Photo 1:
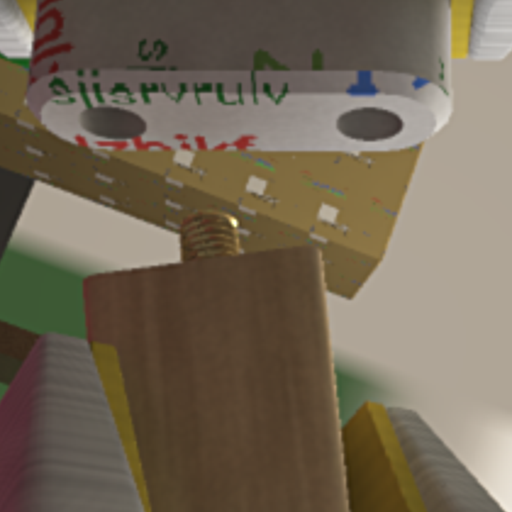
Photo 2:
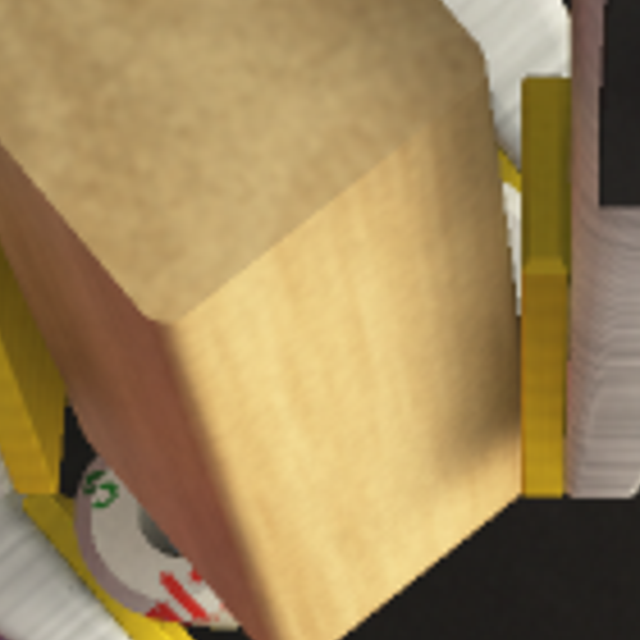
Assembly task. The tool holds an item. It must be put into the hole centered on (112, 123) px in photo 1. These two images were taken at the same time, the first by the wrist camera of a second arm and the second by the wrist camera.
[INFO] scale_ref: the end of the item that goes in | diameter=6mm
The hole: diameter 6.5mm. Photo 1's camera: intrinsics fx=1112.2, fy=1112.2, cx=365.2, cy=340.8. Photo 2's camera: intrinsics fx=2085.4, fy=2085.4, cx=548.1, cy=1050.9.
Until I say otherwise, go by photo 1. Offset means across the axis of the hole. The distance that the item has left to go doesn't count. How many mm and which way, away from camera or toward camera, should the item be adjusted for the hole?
5.1 mm toward the camera.
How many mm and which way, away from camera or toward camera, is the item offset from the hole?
5.1 mm away from the camera.
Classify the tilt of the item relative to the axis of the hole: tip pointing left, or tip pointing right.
left
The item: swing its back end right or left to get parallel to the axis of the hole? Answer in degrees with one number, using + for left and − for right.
6.7
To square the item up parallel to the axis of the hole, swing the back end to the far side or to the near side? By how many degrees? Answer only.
12.6 degrees to the far side
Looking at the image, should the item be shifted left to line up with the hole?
Yes
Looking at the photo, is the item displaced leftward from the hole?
No
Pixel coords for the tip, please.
(207, 226)
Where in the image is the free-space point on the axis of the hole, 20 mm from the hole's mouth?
(94, 319)
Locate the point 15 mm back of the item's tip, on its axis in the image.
(220, 356)
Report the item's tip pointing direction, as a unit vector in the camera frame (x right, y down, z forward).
[-0.15, -0.86, 0.48]
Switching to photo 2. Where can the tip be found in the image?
(328, 504)
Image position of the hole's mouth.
(182, 511)
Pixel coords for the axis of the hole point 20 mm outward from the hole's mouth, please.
(127, 486)
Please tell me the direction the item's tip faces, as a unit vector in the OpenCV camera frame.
[-0.01, 0.07, 1.00]
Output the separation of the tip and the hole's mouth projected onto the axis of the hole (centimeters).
0.76
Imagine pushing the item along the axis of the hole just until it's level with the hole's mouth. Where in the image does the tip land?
(338, 512)
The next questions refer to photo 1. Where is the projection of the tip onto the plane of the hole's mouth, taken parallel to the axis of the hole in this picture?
(211, 158)
